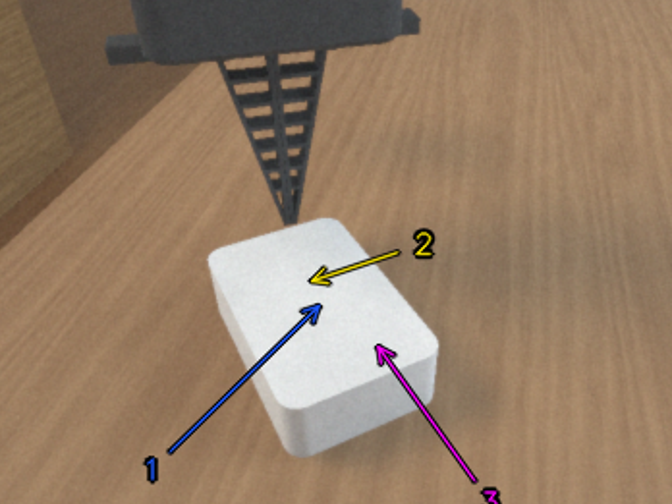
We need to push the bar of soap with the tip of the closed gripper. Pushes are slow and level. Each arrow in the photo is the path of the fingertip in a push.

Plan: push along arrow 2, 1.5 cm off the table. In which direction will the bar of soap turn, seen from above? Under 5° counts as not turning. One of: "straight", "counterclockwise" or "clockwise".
counterclockwise

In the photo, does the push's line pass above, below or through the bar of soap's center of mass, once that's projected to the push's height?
Above it

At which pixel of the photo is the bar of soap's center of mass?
(315, 322)

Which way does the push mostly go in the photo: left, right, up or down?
left

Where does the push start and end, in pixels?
From (397, 252) to (311, 280)
